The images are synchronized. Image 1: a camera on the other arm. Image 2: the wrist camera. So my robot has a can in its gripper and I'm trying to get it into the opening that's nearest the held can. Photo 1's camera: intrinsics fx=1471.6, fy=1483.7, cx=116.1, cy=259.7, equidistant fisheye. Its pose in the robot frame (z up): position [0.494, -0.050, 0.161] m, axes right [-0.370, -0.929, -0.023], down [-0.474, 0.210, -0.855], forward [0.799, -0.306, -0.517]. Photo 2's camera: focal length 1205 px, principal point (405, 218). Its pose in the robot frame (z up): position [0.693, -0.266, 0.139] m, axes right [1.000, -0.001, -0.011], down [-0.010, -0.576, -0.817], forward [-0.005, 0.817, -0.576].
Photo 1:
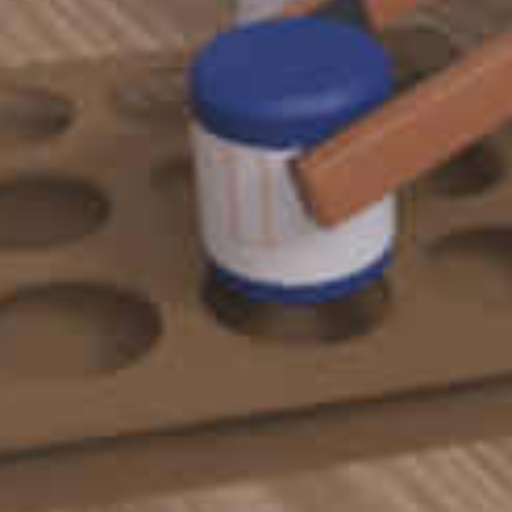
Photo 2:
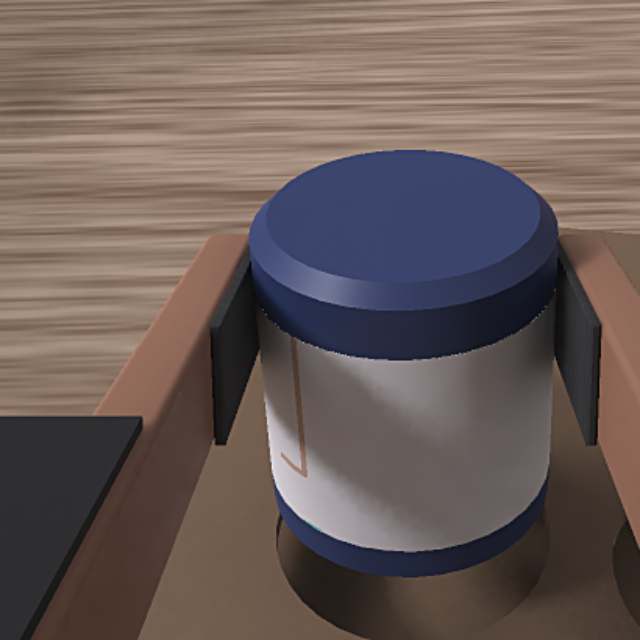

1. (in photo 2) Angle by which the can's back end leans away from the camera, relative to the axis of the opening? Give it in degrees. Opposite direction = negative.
+6
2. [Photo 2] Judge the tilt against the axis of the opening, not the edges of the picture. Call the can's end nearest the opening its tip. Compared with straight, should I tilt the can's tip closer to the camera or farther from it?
Farther from the camera.
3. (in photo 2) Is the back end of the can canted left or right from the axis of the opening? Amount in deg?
Left, 1°
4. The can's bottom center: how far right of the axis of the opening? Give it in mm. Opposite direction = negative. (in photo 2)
0
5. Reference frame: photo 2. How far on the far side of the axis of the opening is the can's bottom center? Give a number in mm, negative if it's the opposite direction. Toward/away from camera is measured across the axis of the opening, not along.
0
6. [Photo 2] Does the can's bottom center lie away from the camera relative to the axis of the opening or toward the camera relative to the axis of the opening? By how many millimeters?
0 mm
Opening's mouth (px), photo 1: (296, 292)
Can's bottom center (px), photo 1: (299, 256)
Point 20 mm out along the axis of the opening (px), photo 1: (301, 195)
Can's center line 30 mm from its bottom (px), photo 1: (291, 108)
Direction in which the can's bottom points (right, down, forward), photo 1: [0.12, 0.82, 0.56]
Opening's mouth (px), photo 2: (412, 526)
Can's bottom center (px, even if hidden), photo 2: (411, 488)
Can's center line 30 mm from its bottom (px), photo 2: (405, 286)
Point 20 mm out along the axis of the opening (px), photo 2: (411, 415)
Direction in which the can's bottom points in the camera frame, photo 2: [0.03, 0.87, 0.49]
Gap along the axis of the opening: 8 mm
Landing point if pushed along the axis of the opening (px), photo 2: (411, 528)
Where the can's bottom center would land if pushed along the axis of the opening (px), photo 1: (298, 292)
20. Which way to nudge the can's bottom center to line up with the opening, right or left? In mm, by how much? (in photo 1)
0 mm
